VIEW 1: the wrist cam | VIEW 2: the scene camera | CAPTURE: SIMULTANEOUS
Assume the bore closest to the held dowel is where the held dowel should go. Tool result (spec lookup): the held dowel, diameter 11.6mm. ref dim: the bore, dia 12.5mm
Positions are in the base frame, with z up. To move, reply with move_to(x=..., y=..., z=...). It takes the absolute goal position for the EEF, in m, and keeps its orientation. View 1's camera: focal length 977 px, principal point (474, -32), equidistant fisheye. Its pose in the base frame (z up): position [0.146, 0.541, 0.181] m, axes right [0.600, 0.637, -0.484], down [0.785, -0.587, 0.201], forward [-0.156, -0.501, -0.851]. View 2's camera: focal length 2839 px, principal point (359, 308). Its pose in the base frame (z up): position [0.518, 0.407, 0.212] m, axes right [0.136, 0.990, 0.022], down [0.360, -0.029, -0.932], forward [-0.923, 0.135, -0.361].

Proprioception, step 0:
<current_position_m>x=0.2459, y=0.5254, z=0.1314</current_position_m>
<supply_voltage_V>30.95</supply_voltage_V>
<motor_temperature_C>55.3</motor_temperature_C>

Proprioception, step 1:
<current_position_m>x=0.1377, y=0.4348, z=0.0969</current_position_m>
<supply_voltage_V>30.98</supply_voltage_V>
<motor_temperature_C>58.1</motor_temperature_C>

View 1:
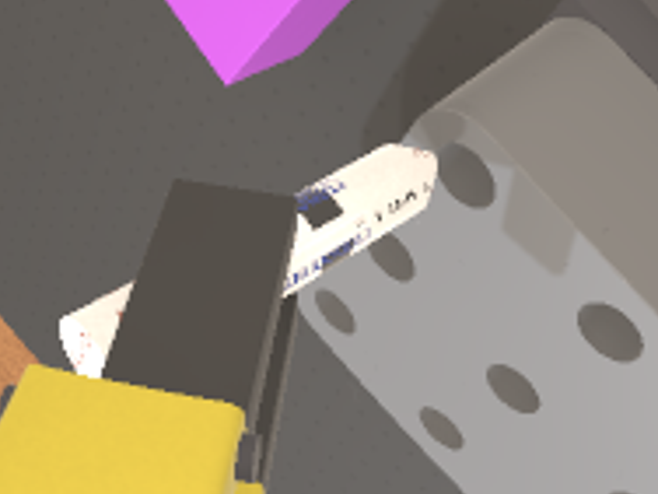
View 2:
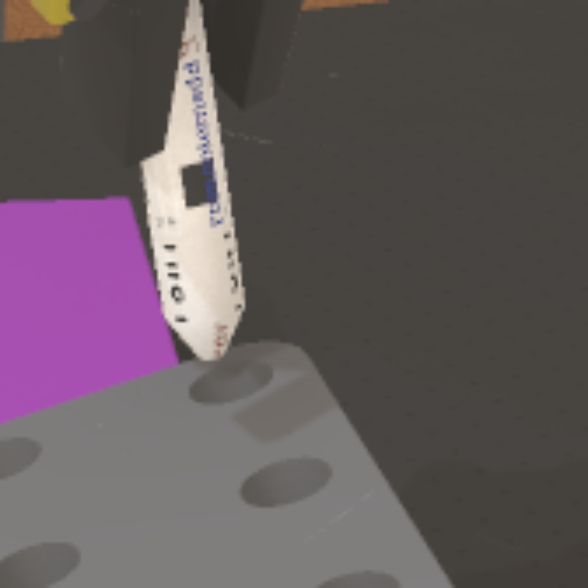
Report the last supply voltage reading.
30.98 V
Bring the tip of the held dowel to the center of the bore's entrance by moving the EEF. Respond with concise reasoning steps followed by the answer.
Now at x=0.1377, y=0.4348, z=0.0969
Move by x=0.0053, y=0.0023, z=-0.0021
x: 0.1377 + 0.0053 = 0.1430
y: 0.4348 + 0.0023 = 0.4371
z: 0.0969 - 0.0021 = 0.0948
=> move_to(x=0.1430, y=0.4371, z=0.0948)
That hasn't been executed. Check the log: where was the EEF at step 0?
x=0.2459, y=0.5254, z=0.1314
